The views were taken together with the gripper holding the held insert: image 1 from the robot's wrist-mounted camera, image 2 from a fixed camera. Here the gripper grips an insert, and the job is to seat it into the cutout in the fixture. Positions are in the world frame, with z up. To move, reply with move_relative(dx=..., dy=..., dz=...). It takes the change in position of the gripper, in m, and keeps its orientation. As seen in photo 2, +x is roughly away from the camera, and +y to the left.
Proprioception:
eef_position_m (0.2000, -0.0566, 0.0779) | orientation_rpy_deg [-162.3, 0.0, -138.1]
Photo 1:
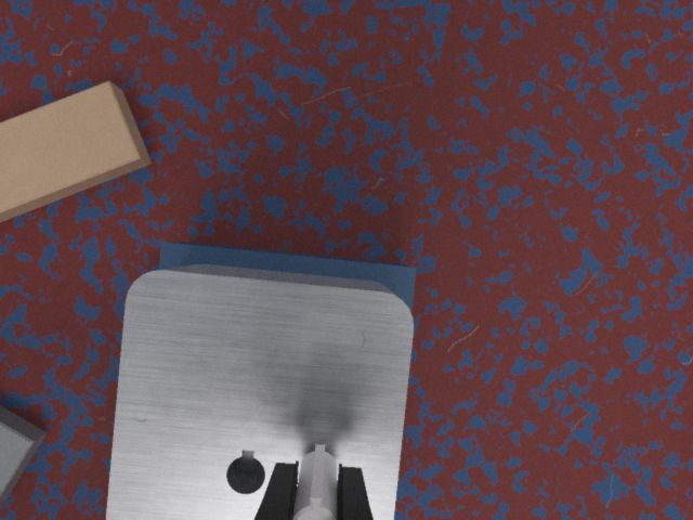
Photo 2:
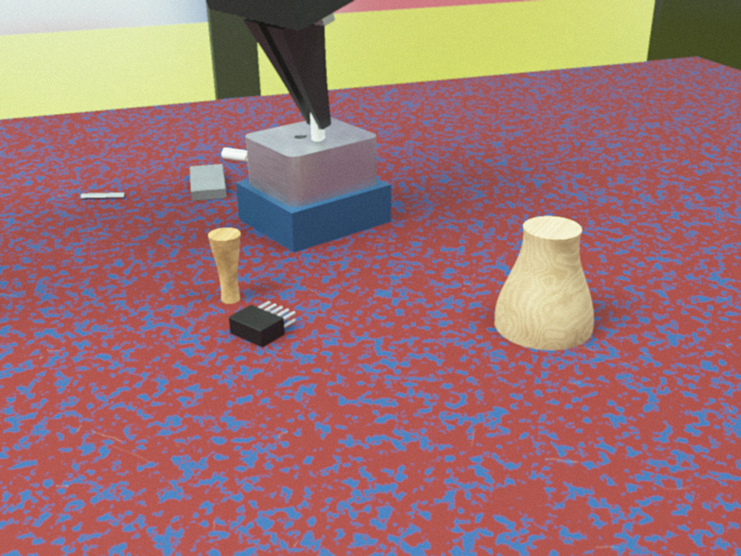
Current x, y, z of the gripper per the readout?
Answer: (0.2000, -0.0566, 0.0779)
